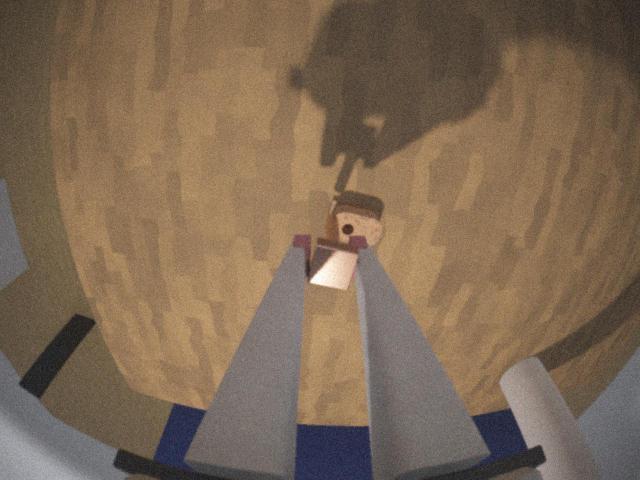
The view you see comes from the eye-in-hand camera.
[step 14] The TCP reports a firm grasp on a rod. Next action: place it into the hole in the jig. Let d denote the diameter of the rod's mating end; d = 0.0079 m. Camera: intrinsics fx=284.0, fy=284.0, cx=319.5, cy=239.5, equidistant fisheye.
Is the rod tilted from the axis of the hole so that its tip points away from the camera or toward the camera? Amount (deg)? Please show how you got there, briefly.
Tip at [332, 219]
50 mm back along its center line: [332, 252]
If it were straight, that would be at [335, 258]
The difference has a component of 6.0 px toward the camera
At about 1.83 px/mm, that's 6.0 / 1.83 = 3.3 mm
Its rear end leans asin(3.3 / 50) = 4° that way, so its tip points away from the camera
So: 4 degrees away
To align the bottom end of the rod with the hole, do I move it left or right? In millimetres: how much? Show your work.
Tip at [332, 219], hole at [347, 229]
Gap along the axis ≈ 8.5 mm
Pushed straight in, it lands at [331, 215]
Its miss has a component of 13.6 px left
Scale that way ≈ 1.48 px/mm
Offset = 13.6 / 1.48 = 9.2 mm
So: 9.2 mm right
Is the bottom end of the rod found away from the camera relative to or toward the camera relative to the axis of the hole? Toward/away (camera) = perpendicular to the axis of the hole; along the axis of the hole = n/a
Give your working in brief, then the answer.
Tip at [332, 219], hole at [347, 229]
Gap along the axis ≈ 8.5 mm
Pushed straight in, it lands at [331, 215]
Its miss has a component of 16.5 px toward the camera
Scale that way ≈ 1.37 px/mm
Offset = 16.5 / 1.37 = 12.0 mm
So: Toward
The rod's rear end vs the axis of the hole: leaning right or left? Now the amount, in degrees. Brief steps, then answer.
Tip at [332, 219]
50 mm back along its center line: [332, 252]
If it were straight, that would be at [335, 258]
The difference has a component of 2.1 px left
At about 2.09 px/mm, that's 2.1 / 2.09 = 1.0 mm
Its rear end leans asin(1.0 / 50) = 1° that way, so its tip points right
So: 1 degree left
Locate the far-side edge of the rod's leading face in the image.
[333, 225]
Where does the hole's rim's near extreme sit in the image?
[347, 223]
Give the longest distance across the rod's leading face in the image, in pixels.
12
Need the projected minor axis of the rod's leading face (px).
12
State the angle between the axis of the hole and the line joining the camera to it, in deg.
24
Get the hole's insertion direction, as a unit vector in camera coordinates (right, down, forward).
[0.01, -0.43, 0.90]
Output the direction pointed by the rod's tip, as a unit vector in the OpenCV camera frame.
[0.04, -0.38, 0.93]
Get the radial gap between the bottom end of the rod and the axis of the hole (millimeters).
15.2
